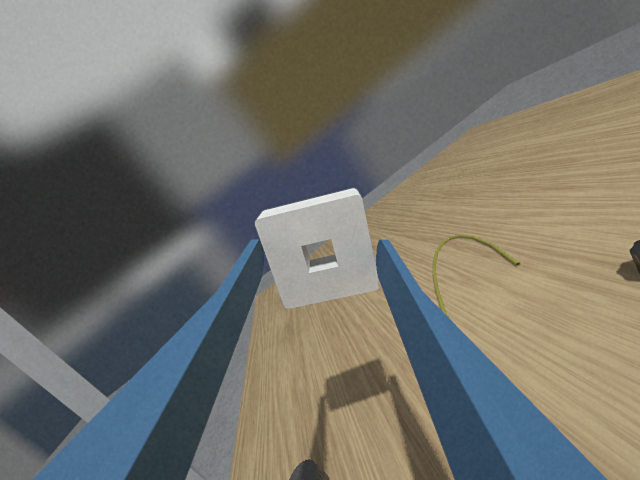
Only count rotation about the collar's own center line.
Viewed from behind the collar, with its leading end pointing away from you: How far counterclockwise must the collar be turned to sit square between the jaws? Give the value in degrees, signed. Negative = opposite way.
-14

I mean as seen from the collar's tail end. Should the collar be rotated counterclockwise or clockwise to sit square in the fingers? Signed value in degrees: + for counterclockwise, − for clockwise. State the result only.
-14
